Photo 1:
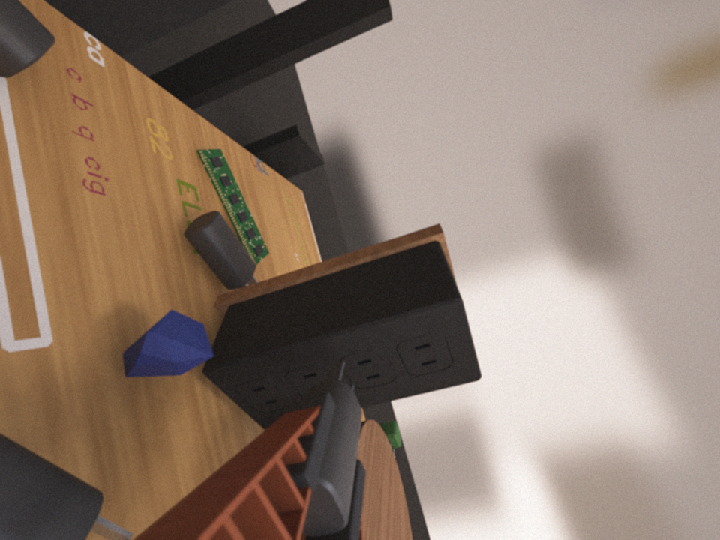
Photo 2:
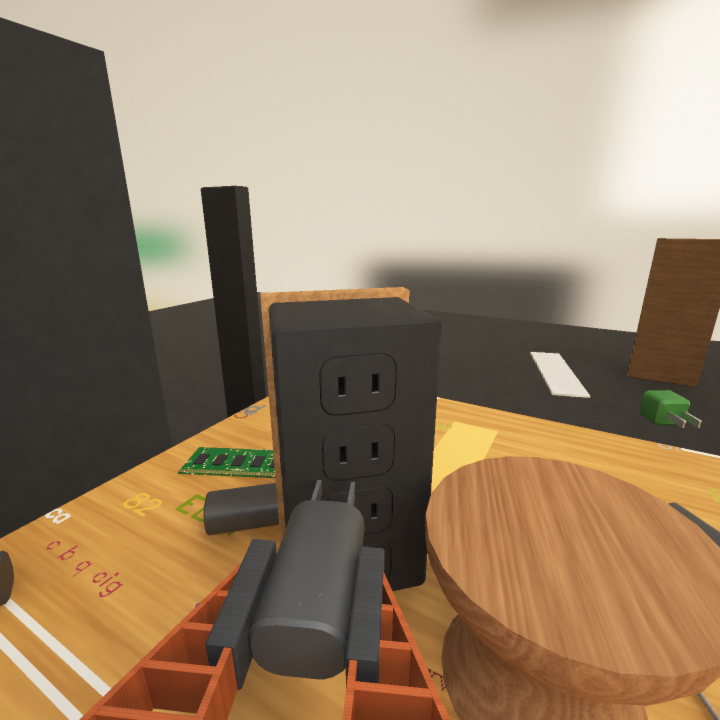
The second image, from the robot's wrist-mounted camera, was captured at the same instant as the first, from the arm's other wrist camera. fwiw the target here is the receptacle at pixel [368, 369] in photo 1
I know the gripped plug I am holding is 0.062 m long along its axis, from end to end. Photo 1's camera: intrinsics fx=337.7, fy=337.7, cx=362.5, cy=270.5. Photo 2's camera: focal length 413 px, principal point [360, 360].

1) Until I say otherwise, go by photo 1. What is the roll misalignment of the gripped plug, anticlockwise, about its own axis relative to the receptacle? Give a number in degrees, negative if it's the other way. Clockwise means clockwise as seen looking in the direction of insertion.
0
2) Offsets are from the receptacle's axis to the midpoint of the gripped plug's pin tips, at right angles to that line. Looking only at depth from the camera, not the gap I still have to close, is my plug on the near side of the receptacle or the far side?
It's on the near side.
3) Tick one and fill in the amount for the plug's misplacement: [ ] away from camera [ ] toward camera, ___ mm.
Toward camera, 6.6 mm
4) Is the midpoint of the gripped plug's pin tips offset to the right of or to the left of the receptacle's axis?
left
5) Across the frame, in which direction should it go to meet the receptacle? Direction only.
right
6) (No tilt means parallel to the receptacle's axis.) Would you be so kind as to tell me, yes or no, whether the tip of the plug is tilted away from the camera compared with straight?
Yes
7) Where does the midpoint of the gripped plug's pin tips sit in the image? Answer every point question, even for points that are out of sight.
[342, 374]
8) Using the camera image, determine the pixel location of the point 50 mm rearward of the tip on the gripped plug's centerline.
[319, 472]
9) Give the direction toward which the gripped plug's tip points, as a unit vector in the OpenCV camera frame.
[0.10, -0.34, 0.93]
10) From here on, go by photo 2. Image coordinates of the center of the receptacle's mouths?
[359, 452]
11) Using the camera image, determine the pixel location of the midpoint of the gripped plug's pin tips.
[336, 487]
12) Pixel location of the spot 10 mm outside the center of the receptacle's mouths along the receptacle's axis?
[365, 467]
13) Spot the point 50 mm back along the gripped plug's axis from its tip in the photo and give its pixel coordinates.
[308, 607]
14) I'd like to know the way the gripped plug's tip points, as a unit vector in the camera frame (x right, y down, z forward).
[0.10, -0.34, 0.93]
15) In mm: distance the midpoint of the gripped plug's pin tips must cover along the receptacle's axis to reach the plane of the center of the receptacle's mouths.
7.0 mm
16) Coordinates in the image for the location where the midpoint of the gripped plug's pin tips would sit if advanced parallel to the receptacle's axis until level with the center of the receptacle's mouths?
[333, 476]
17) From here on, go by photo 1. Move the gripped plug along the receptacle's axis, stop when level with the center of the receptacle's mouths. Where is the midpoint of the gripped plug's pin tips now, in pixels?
[343, 362]
